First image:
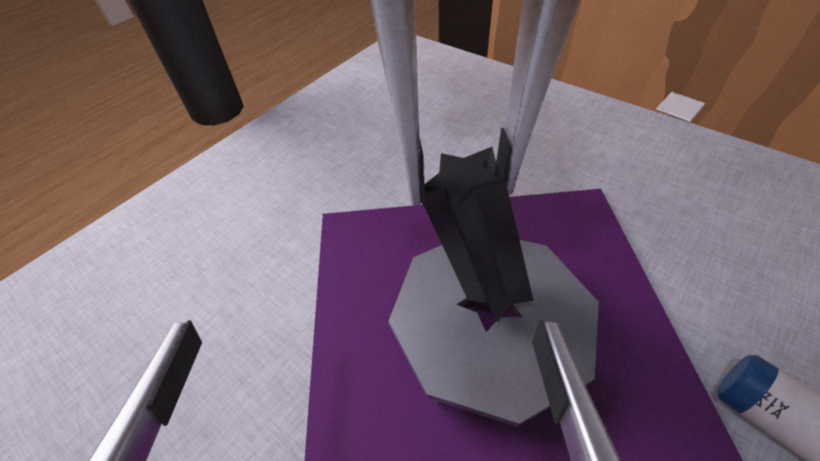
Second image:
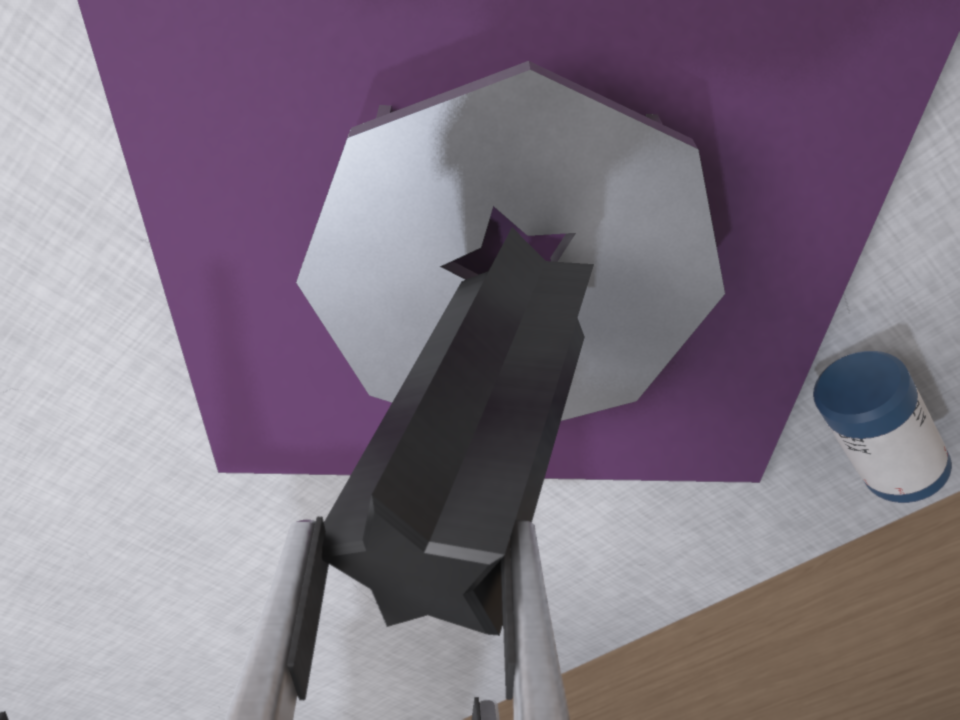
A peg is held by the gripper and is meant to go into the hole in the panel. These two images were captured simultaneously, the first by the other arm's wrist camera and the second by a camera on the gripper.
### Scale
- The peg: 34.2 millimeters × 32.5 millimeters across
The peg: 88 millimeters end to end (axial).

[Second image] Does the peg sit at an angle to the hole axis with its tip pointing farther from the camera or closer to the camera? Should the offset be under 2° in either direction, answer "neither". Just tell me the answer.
Farther
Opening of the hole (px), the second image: [512, 268]
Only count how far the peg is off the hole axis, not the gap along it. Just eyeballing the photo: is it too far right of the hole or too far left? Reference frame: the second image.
It's too far right.
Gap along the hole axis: 9 mm
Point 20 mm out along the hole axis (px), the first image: [494, 281]
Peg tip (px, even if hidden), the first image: [500, 291]
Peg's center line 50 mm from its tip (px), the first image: [481, 235]
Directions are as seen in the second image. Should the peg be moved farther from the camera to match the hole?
No
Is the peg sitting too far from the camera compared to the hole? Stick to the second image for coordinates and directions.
Yes
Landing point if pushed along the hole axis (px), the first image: [498, 300]
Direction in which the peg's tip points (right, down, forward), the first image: [0.34, 0.61, 0.72]
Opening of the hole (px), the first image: [490, 301]
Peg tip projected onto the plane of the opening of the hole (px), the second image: [529, 269]
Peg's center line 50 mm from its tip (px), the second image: [477, 421]
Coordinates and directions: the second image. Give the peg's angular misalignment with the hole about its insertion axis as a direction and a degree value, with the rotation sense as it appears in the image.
anticlockwise 2 deg
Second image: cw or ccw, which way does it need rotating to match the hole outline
cw
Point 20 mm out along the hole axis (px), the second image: [515, 315]
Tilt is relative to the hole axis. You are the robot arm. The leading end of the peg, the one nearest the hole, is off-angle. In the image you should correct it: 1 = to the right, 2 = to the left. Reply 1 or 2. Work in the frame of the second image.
2
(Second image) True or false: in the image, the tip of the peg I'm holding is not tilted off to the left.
True
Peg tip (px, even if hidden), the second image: [532, 289]
